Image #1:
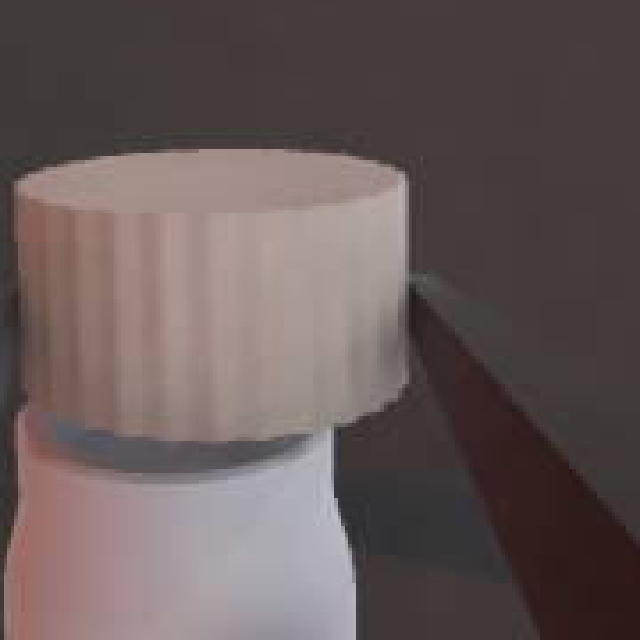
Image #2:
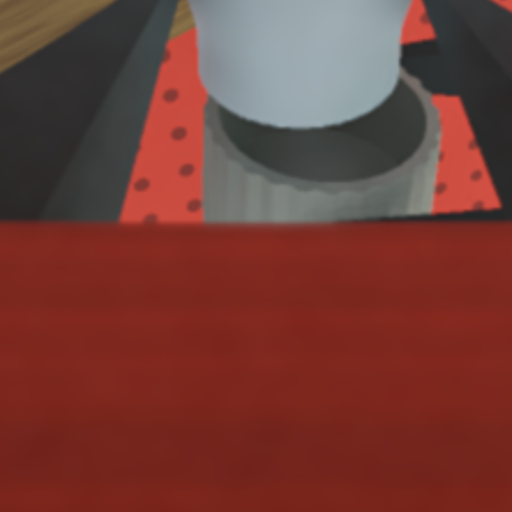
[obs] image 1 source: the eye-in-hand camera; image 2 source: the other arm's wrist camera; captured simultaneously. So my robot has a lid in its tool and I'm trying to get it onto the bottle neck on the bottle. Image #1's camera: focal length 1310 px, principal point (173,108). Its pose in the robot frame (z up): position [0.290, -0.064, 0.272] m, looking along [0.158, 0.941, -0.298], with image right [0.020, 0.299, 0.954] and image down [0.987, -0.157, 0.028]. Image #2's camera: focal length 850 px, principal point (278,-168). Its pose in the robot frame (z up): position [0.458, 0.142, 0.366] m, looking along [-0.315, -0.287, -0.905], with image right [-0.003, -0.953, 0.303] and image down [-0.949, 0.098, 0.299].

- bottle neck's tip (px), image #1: (173,409)
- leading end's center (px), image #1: (214,373)
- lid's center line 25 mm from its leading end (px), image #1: (209,178)
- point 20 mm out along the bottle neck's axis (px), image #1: (169,261)
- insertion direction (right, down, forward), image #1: [0.03, 0.99, 0.16]
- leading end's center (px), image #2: (322,108)
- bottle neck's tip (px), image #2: (298,65)
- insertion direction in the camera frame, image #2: [0.00, -0.95, -0.32]
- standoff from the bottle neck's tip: 7 mm
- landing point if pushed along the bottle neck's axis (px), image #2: (322,81)
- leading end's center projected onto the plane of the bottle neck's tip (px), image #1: (215,422)

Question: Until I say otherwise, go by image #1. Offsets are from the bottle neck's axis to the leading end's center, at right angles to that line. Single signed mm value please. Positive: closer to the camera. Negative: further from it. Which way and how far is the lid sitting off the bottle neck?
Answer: 5

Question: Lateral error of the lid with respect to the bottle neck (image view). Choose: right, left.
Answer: Right

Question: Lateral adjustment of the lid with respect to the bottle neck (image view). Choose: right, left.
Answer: Left

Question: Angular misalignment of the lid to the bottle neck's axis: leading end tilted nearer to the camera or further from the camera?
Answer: nearer

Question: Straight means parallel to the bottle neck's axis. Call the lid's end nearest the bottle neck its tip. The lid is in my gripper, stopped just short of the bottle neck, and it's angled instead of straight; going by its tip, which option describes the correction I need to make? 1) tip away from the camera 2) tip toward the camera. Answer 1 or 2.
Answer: 1
